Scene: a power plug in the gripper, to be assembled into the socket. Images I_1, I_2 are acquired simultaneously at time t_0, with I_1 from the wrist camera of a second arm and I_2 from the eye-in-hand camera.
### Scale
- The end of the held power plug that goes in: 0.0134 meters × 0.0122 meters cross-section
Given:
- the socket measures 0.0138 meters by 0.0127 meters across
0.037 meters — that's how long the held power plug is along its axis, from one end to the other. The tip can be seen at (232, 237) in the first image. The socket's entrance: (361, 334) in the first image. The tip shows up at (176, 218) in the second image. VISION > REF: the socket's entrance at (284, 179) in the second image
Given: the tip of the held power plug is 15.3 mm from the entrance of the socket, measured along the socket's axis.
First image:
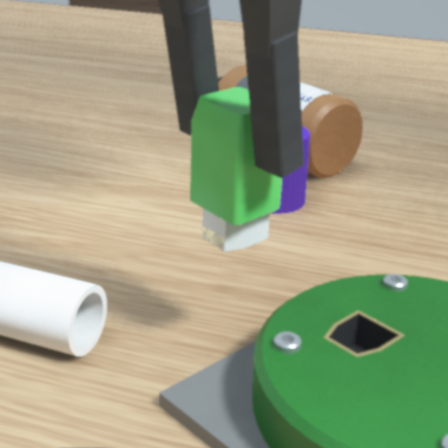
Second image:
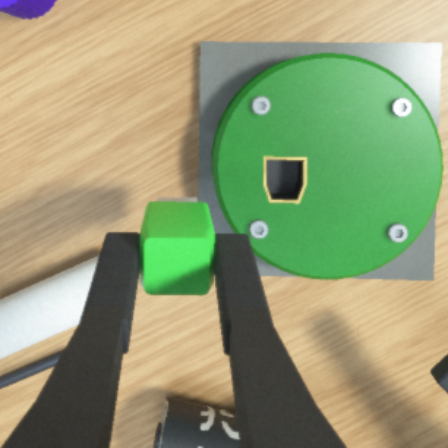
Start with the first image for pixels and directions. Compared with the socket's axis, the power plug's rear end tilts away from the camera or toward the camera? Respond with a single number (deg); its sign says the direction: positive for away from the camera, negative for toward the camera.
-1

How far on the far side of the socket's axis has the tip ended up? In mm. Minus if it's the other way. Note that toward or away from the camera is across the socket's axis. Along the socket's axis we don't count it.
16.5

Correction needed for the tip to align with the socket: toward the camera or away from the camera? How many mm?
Toward, 16.5 mm

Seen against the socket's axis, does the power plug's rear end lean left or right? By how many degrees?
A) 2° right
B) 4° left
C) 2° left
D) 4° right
A

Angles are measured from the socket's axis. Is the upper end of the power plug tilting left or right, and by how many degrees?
Right, 2 degrees
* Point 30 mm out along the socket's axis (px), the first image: (374, 223)
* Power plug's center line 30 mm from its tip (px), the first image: (238, 127)
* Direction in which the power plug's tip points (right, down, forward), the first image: [-0.05, 0.88, 0.47]
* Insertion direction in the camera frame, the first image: [-0.03, 0.89, 0.45]
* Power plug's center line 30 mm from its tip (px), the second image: (176, 255)
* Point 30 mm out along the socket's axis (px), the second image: (306, 203)
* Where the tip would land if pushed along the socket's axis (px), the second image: (178, 205)
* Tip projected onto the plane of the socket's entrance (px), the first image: (231, 288)

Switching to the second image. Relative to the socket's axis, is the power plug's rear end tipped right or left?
Right

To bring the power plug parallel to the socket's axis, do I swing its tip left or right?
Right
